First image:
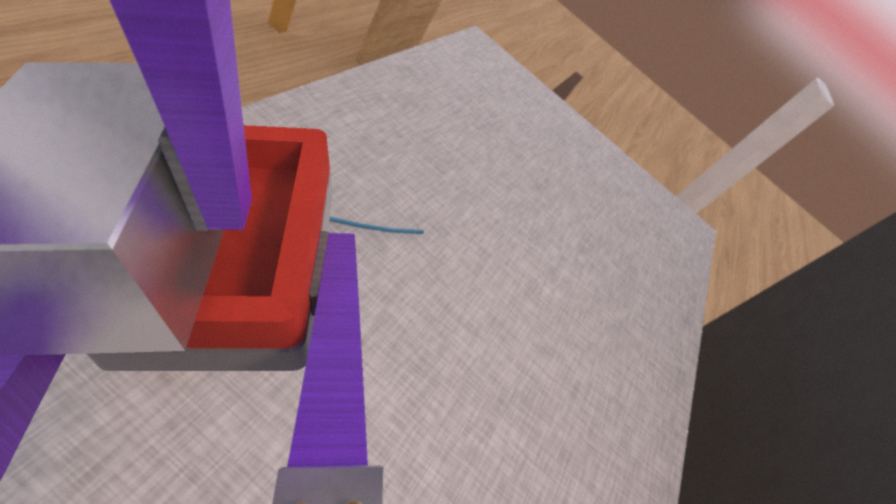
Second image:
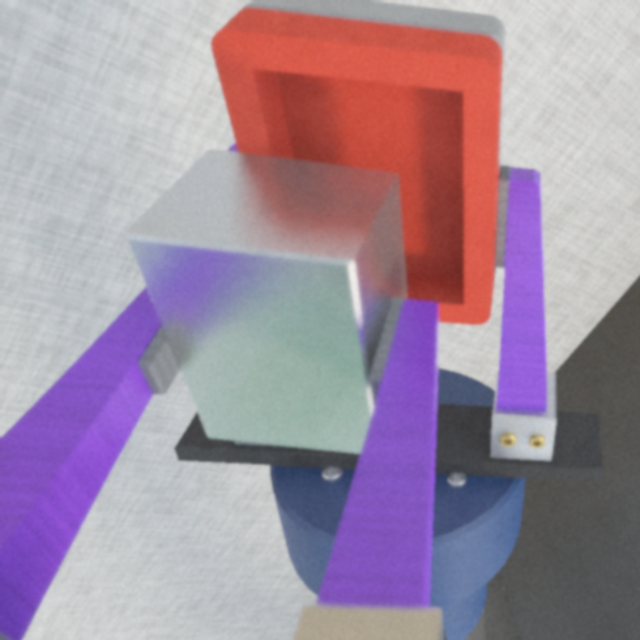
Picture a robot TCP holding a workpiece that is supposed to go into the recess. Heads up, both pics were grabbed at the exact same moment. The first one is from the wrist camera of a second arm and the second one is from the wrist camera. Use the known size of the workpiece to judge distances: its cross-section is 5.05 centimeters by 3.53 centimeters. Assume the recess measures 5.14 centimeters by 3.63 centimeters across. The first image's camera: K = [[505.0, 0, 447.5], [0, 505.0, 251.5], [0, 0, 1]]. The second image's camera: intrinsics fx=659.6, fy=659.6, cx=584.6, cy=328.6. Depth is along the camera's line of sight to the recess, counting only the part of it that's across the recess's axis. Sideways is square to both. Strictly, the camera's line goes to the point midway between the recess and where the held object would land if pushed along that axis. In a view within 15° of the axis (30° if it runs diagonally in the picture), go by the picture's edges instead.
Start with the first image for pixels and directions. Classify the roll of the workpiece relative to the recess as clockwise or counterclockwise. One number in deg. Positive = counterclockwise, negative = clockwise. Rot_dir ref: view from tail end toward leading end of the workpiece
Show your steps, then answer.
Across its leading end, its midline runs from (52, 252) to (216, 249)
Matched to the recess, that would run from (52, 252) to (216, 249)
So it's rolled about 0°
=> 0
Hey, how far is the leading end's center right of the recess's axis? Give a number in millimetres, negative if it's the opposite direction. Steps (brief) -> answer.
Leading end at (135, 250), recess at (211, 206)
Gap along the axis ≈ 1.8 mm
Pushed straight in, it lands at (138, 256)
Its miss has a component of 87.3 px left
Scale that way ≈ 4.85 px/mm
Offset = 87.3 / 4.85 = 18.0 mm
=> -18.0
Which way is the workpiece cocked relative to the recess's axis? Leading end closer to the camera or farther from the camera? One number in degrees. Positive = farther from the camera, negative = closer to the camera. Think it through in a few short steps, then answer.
If it were straight, the workpiece would be seen about 45° from end-on
It's seen about 49° from end-on
Its tail end leans 49 - 45 = 4° farther from the camera, so its leading end points closer to the camera
=> -4
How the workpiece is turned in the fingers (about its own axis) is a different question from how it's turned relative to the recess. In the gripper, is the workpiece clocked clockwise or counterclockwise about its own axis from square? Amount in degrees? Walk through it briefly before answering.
Across its leading end, its midline runs from (52, 252) to (216, 249)
Square in the fingers, that would run from (52, 252) to (216, 249)
So it's rolled about 0°
=> 0°
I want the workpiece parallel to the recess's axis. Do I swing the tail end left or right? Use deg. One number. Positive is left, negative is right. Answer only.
-2
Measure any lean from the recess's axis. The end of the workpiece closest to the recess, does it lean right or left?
It leans right.
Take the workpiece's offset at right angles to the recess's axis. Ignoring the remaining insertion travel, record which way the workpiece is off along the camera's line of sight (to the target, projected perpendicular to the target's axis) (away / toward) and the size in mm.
Toward, 7.3 mm
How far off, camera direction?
7.3 mm too close to the camera.
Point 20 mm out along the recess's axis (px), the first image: (186, 139)
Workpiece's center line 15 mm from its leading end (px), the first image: (101, 199)
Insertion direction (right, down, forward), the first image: [-0.10, 0.63, 0.77]
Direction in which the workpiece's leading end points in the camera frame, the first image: [-0.03, 0.65, 0.76]
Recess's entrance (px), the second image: (373, 204)
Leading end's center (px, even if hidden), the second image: (324, 265)
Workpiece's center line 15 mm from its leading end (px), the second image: (299, 310)
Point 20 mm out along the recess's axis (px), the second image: (350, 265)
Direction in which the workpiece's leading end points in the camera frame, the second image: [0.04, -0.67, 0.75]
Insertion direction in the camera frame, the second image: [-0.02, -0.69, 0.72]
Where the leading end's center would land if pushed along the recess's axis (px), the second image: (326, 260)
